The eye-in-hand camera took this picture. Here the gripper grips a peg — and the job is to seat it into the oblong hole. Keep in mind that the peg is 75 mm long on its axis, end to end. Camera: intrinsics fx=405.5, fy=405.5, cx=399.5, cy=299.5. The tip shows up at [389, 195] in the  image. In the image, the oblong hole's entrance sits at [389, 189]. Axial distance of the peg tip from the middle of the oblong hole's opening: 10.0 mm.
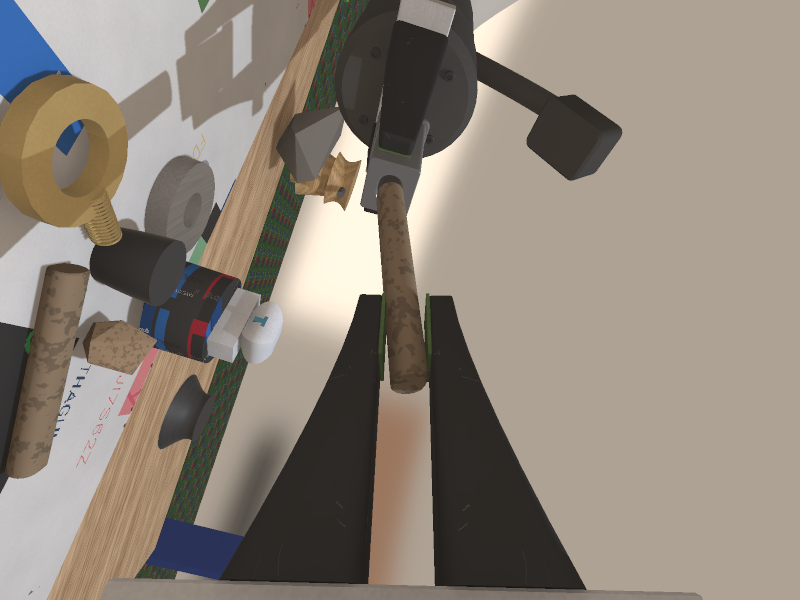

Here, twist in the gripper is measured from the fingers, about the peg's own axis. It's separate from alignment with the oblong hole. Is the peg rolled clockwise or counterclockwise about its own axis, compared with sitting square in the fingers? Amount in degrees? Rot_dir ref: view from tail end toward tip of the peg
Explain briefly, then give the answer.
Across its tip, its midline runs from [378, 194] to [400, 196]
Square in the fingers, that would run from [378, 196] to [400, 195]
So it's rolled about 12° clockwise
Answer: Clockwise, 12 degrees
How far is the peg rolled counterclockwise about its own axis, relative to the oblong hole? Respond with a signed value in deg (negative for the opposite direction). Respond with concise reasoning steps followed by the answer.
Across its tip, its midline runs from [378, 194] to [400, 196]
Matched to the oblong hole, that would run from [378, 194] to [400, 197]
So it's rolled about 2° counterclockwise
Answer: 2
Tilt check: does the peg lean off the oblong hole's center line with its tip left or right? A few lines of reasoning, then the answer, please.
Tip at [389, 195]
50 mm back along its center line: [401, 304]
If it were straight, that would be at [369, 297]
The difference has a component of 32.5 px right
At about 3.45 px/mm, that's 32.5 / 3.45 = 9.4 mm
Its tail end leans asin(9.4 / 50) = 11° that way, so its tip points left
Answer: Left
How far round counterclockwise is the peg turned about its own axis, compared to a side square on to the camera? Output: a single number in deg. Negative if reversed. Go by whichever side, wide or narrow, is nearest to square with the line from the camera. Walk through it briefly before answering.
Across its tip, its midline runs from [378, 194] to [400, 196]
Square to the camera, that would run from [378, 196] to [400, 194]
So it's rolled about 16° clockwise
Answer: -16
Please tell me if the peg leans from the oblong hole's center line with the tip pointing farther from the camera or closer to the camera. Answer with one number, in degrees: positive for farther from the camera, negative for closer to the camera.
-2
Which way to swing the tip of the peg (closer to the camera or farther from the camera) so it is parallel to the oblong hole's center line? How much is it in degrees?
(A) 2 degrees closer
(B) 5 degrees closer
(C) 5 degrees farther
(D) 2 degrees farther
D
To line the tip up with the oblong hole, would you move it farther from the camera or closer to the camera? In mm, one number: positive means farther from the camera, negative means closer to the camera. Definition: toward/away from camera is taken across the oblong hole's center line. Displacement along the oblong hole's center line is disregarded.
4.5
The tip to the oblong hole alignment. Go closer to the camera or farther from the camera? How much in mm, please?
Farther, 4.5 mm
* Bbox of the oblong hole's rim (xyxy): [376, 175, 401, 203]
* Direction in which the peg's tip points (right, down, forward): [-0.08, -0.79, 0.61]
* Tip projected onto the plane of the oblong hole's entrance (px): [392, 180]
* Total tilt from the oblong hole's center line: 11 degrees
